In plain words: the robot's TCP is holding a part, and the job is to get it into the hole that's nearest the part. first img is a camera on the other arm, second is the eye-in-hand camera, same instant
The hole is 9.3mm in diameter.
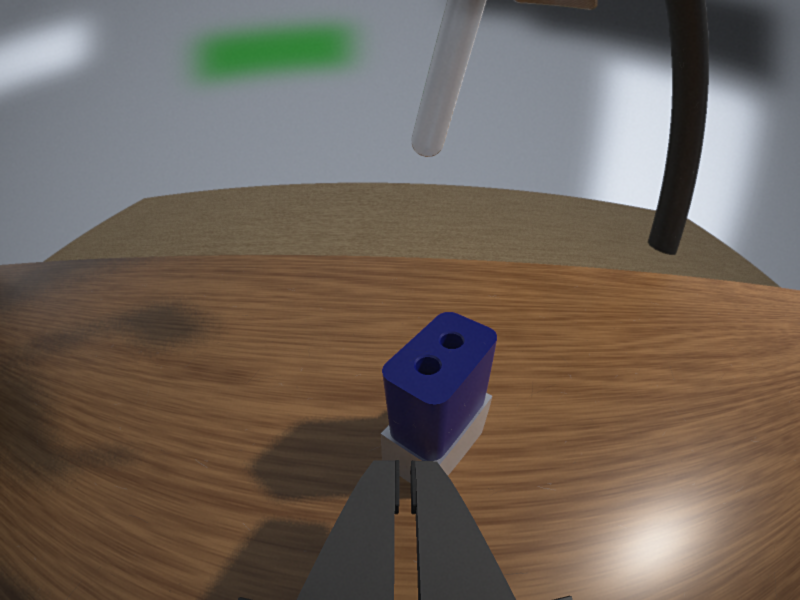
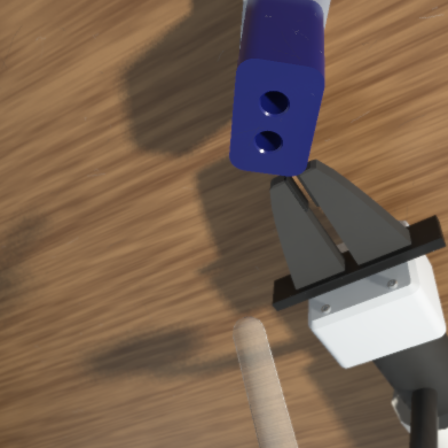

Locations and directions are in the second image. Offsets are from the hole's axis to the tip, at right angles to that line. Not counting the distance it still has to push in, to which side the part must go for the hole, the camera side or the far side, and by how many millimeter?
To the far side, 2.2 mm.

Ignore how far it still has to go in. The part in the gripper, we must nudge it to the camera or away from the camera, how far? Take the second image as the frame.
Away from the camera, 2.2 mm.

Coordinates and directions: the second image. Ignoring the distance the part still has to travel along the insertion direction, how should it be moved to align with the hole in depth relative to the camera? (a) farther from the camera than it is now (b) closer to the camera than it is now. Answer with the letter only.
a

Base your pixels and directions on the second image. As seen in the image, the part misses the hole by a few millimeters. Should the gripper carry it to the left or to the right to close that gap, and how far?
To the right, 2.4 mm

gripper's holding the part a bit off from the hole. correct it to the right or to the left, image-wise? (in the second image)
to the right

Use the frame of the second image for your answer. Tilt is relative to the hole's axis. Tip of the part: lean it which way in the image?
Right
